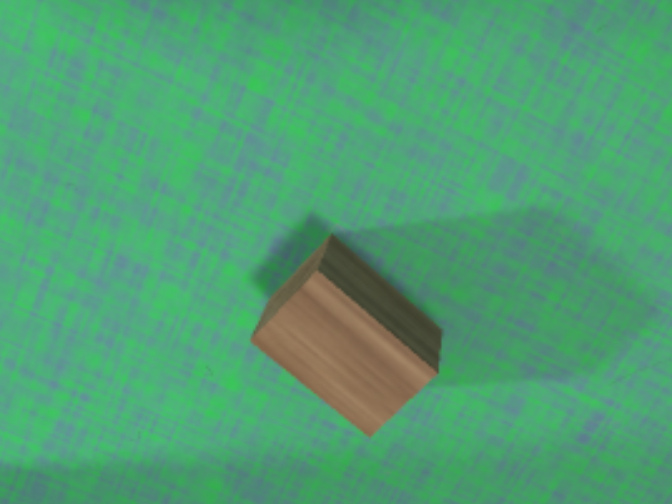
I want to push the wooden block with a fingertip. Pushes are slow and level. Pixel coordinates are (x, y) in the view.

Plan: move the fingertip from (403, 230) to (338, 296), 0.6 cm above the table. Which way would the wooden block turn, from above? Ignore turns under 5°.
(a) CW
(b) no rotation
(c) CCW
c
